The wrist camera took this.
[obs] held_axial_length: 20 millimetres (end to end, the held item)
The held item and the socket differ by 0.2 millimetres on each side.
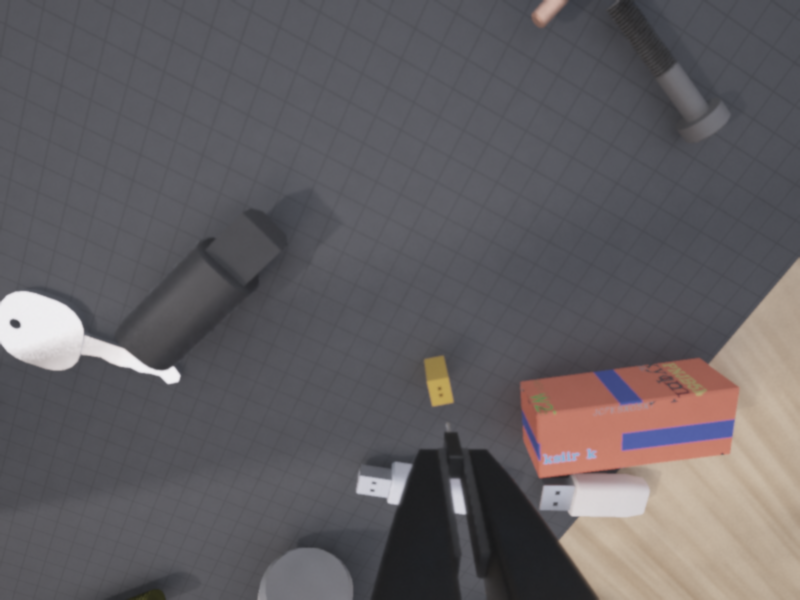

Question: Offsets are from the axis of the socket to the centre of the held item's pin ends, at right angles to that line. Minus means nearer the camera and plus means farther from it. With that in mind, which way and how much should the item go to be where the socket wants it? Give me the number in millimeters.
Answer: -1.5 mm
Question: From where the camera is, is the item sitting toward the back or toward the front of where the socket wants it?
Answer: back
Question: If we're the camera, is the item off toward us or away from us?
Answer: away from us
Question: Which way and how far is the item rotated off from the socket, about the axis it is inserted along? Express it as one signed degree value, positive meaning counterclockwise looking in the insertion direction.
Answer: -13.6°
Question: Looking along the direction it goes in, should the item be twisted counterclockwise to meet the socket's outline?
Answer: Yes.
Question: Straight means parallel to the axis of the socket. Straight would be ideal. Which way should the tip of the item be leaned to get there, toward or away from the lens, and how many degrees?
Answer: Toward the lens, 8.8°
